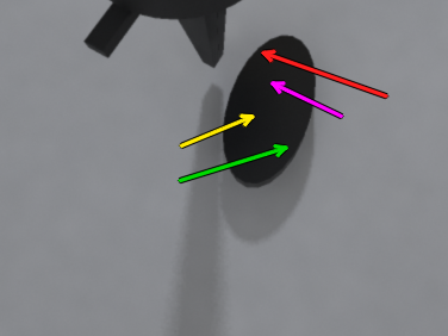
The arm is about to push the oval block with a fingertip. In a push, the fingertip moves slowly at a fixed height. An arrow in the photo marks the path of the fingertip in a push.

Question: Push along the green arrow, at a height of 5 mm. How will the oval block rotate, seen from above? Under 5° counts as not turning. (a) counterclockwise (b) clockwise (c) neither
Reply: a
